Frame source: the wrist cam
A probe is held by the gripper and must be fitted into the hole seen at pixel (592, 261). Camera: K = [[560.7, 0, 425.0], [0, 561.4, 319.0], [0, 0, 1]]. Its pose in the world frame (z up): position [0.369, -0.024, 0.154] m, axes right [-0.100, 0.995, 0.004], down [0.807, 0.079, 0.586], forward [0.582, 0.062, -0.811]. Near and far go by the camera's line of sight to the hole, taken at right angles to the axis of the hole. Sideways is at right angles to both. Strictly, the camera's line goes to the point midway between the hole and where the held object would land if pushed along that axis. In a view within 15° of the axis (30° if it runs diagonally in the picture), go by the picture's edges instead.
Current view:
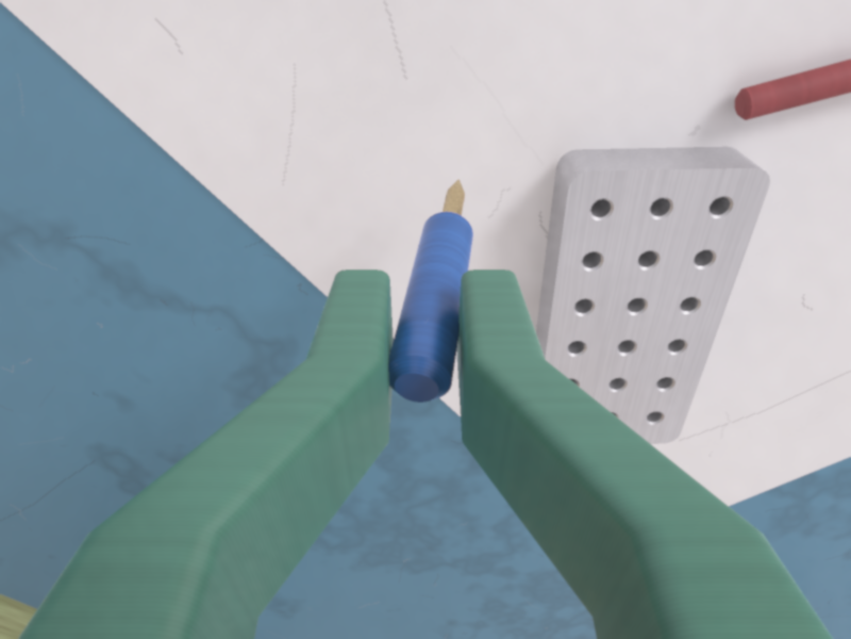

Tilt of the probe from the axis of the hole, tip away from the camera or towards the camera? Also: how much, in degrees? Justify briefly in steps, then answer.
Tip at [458, 180]
50 mm back along its center line: [431, 313]
If it were straight, that would be at [472, 287]
The difference has a component of 14.0 px away from the camera
At about 4.61 px/mm, that's 14.0 / 4.61 = 3.0 mm
Its rear end leans asin(3.0 / 50) = 3° that way, so its tip points towards the camera
Answer: 3° towards
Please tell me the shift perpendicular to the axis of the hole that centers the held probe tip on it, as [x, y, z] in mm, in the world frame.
[20.9, 40.9, 0.0]
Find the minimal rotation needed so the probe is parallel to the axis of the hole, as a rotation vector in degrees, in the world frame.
[-8, -8, 0]
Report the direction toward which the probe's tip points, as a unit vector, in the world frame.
[-0.14, 0.13, -0.98]
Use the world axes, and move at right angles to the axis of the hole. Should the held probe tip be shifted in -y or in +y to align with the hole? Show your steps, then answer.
Move right ≈ 25.9 mm, along [-0.48, 0.88, 0.00]
Move away from the camera ≈ 37.9 mm, along [0.88, 0.48, 0.00]
y: 25.9 × 0.88 + 37.9 × 0.48 = 41.0 mm
Answer: +y
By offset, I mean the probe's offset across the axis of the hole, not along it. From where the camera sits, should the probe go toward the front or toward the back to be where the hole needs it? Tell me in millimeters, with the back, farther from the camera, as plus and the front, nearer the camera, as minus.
+37.9 mm
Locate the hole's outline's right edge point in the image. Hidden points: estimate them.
[601, 258]
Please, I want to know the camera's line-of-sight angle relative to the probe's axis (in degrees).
30
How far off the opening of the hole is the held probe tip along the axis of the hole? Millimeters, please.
2.4 mm
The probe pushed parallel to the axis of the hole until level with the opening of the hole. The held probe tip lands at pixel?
[458, 176]
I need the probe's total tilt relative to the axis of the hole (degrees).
11
